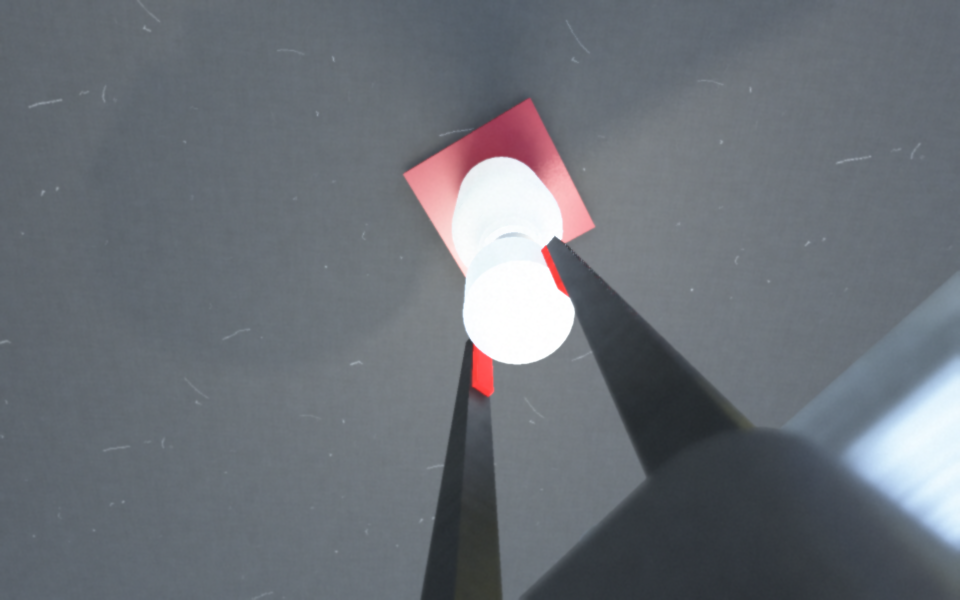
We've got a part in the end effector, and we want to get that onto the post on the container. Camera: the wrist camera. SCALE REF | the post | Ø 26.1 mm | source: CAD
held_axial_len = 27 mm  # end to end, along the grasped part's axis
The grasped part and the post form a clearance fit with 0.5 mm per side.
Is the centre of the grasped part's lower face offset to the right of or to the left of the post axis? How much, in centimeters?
left, 0.2 cm

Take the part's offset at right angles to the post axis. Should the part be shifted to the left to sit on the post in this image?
No

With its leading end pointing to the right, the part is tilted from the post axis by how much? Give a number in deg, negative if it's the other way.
0.0

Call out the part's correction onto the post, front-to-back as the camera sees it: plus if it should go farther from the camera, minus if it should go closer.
+2 mm

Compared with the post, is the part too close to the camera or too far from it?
Too close
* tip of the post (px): (513, 260)
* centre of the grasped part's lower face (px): (512, 282)
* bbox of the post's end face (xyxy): [480, 227, 547, 292]
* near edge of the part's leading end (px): (503, 237)
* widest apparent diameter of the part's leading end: 94 px
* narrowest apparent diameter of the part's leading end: 88 px
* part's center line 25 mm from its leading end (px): (518, 311)
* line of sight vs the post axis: 16.4°
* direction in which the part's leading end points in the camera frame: [0.00, -0.35, 0.94]
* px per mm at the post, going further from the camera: 2.6
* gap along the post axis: 3.0 cm
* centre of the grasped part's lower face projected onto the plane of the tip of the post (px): (508, 257)
